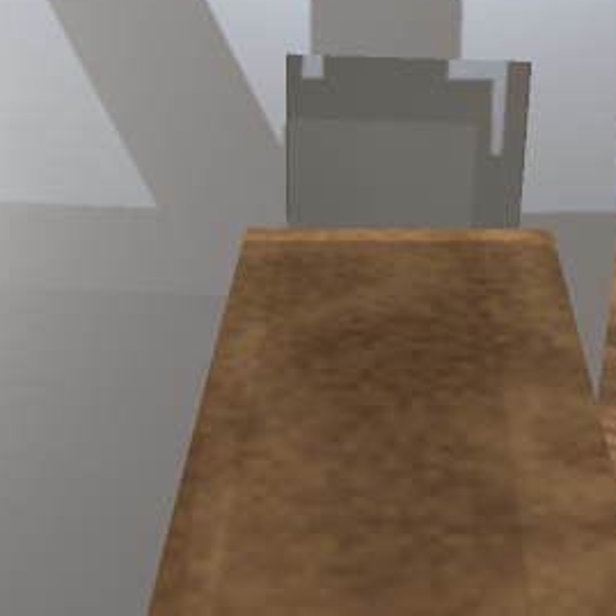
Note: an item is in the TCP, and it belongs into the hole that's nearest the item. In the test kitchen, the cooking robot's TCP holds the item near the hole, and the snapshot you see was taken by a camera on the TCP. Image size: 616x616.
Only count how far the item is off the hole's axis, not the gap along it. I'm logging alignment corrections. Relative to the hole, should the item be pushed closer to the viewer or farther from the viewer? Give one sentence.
It should be pushed closer to the viewer.
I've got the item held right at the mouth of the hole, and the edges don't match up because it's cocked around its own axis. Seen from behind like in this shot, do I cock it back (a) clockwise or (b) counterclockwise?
a
